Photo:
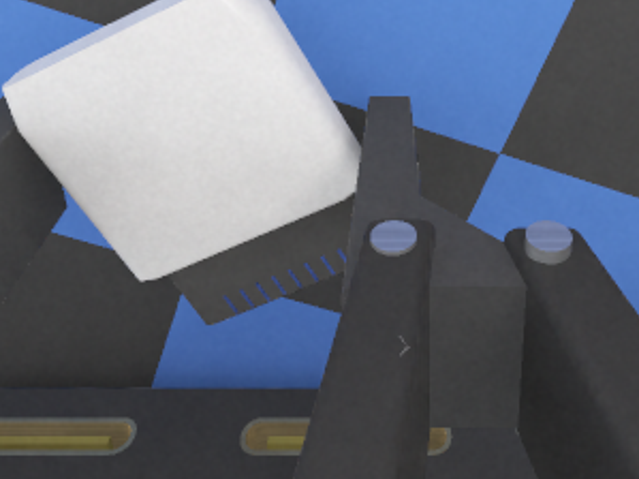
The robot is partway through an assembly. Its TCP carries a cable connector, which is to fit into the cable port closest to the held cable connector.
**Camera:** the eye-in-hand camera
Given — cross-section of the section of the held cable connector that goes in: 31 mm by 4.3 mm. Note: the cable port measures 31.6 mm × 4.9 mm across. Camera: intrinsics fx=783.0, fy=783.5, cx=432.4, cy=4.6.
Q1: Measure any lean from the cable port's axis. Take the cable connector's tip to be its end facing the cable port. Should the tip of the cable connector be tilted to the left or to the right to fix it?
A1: The tip should be tilted to the left.
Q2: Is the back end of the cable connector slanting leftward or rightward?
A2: It slants leftward.
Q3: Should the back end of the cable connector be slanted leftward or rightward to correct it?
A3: It should be slanted rightward.
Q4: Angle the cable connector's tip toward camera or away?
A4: away
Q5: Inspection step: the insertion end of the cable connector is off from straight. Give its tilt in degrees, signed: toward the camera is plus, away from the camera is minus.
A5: 6.3°
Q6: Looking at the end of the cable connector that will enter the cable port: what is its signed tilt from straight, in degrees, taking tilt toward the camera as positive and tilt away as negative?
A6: 6.3°
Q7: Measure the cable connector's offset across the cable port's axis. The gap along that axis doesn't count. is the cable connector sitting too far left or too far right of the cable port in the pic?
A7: too far left
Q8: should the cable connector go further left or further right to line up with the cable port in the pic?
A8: further right
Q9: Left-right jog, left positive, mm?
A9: -5.5 mm
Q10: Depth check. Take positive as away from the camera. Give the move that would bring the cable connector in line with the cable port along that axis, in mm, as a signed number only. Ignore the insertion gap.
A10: -3.0
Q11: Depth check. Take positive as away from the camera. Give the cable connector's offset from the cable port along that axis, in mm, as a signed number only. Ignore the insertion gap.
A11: +3.0
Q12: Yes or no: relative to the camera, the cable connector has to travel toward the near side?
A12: Yes
